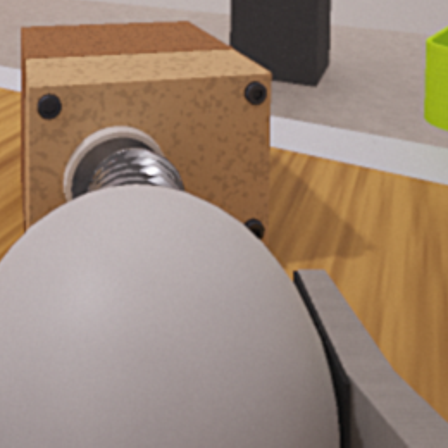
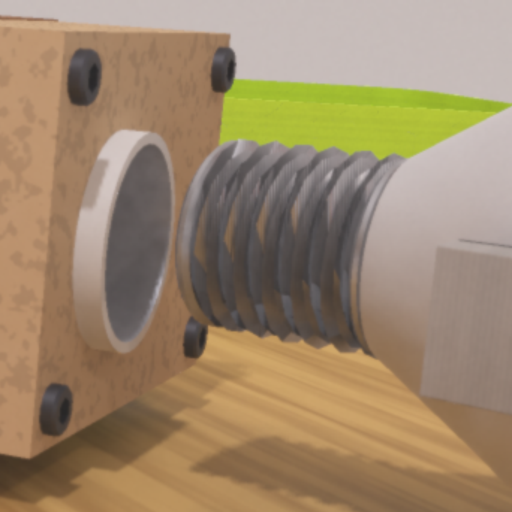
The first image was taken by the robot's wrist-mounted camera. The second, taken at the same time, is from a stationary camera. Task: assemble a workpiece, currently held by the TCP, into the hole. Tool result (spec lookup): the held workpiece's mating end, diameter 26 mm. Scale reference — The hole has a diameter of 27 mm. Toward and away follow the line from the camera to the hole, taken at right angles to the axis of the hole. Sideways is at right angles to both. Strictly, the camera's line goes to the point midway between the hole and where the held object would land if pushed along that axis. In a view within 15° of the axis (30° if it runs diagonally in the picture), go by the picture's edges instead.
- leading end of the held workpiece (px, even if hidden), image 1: (135, 193)
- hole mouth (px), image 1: (118, 184)
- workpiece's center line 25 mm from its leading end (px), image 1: (137, 252)
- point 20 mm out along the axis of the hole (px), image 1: (135, 224)
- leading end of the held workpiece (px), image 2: (220, 233)
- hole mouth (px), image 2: (139, 243)
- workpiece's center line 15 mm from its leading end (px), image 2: (324, 248)
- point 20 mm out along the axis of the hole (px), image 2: (286, 262)
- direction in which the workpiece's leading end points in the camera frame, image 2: [-0.78, -0.19, 0.60]
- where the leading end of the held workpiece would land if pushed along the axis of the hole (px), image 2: (147, 224)
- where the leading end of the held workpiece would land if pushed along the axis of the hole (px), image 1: (127, 175)

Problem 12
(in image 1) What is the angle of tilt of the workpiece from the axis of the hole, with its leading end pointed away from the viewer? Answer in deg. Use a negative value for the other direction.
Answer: 6

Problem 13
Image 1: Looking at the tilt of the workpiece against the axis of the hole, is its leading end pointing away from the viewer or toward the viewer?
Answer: away

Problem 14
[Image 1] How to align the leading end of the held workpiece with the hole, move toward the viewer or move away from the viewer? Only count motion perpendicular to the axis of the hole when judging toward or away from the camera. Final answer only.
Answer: away

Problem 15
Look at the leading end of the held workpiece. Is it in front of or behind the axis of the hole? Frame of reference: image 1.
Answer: in front

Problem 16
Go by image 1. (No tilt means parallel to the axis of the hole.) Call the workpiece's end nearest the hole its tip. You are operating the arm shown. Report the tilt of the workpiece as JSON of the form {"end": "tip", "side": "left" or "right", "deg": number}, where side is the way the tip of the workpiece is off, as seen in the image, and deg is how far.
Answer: {"end": "tip", "side": "right", "deg": 12}

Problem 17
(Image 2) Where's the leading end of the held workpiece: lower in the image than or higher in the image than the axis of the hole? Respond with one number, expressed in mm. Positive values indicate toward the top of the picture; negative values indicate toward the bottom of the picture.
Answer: 2.7
